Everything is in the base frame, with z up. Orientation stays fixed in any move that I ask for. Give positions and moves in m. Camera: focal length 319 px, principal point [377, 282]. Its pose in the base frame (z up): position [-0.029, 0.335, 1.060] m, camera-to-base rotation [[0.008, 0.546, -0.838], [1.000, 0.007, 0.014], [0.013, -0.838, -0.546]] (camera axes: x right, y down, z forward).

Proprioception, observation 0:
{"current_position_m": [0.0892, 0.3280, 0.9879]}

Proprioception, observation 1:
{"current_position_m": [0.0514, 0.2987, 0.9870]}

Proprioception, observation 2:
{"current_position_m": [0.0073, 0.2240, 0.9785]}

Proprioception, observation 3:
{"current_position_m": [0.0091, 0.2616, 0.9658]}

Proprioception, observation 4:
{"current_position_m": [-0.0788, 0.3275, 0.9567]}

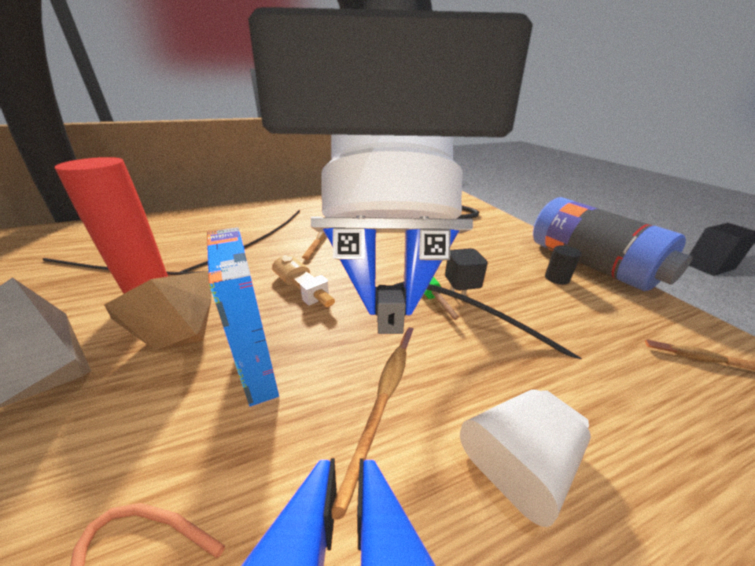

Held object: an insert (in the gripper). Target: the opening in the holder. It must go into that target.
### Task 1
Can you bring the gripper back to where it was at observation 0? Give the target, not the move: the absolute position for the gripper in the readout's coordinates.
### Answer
[0.0892, 0.3280, 0.9879]
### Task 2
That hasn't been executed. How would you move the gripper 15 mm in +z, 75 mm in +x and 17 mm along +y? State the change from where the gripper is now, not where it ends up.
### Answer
[0.0750, 0.0170, 0.0150]
